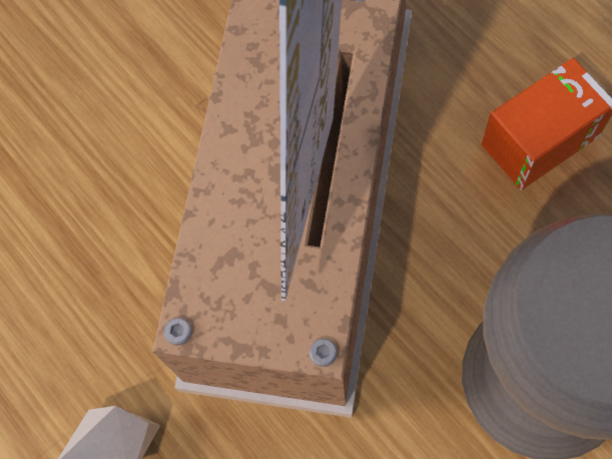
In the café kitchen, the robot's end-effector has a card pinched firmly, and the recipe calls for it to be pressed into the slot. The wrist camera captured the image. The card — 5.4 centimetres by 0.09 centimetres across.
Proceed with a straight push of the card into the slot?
Not yet. Swing the card's top 6° left and 11° toward the camera, pivoting on its bottom. Turn it 3° counterclockwise, as seen from its top. Shift the card 7 mm right and 22 mm away from the camera. Then push it straight in.
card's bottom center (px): (308, 204)
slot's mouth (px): (331, 144)
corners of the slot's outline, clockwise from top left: (341, 50), (353, 51), (320, 246), (307, 244)
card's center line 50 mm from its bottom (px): (316, 44)
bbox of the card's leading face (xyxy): [282, 122, 331, 296]
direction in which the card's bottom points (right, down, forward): [-0.04, 0.48, 0.87]
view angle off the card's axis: 36°
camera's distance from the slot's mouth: 21.7 cm
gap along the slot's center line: 12 mm
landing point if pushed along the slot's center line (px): (311, 224)
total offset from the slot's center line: 23 mm
